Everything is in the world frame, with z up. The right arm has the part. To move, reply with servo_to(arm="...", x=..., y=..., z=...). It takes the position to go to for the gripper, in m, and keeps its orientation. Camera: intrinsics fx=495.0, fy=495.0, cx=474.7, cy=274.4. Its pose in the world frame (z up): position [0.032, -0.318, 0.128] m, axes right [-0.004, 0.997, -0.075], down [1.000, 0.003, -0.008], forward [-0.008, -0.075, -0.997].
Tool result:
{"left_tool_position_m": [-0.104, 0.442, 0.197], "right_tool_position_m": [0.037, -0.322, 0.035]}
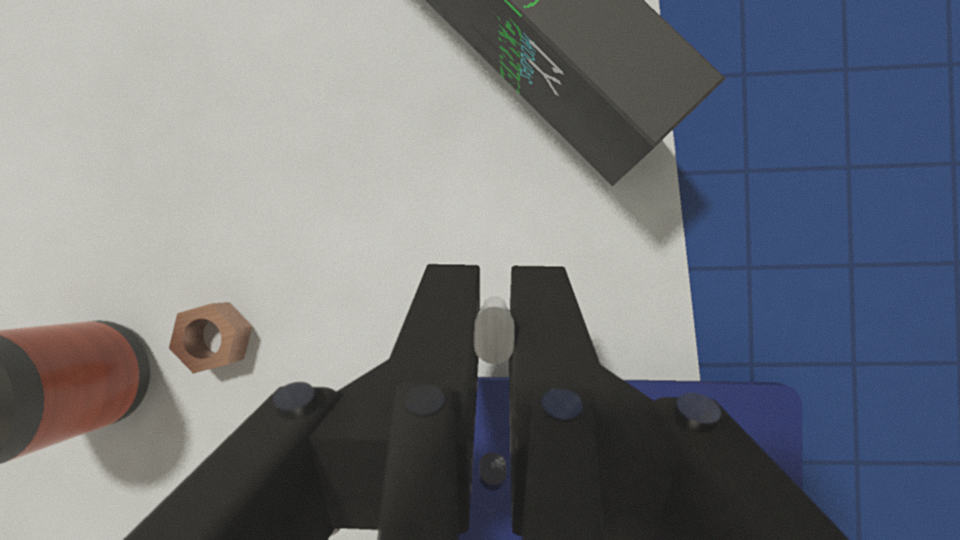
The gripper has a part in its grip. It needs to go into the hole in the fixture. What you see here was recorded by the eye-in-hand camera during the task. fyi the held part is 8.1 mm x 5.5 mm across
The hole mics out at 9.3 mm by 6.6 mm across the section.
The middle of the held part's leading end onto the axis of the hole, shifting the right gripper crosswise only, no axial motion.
servo_to(arm="right", x=0.076, y=-0.323, z=0.035)
